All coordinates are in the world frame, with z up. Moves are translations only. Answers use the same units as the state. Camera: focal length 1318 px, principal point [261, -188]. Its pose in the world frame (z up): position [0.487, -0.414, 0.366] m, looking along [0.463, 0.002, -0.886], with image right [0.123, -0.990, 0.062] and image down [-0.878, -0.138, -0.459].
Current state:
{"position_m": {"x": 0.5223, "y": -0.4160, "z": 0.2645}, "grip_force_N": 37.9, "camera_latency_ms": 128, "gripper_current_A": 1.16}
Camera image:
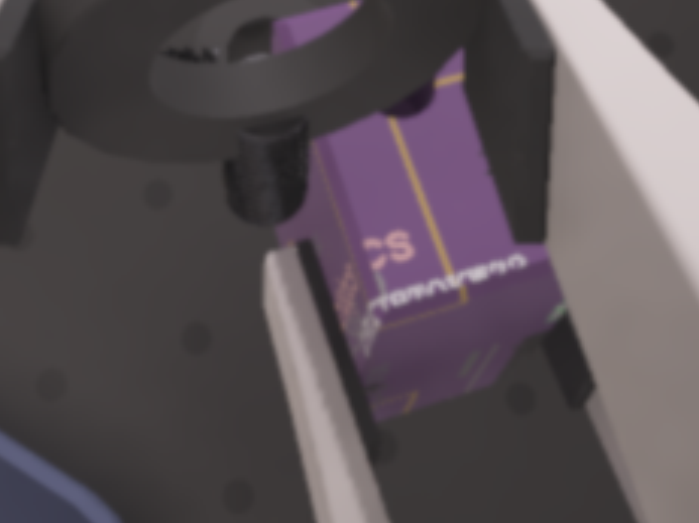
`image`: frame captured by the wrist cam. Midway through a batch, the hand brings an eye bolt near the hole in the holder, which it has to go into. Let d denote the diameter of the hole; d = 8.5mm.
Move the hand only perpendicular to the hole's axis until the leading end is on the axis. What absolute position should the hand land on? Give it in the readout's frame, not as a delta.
{"x": 0.5410, "y": -0.4287, "z": 0.2623}
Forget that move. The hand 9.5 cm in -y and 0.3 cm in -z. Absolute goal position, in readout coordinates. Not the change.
{"x": 0.5223, "y": -0.5110, "z": 0.2615}
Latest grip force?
37.9 N
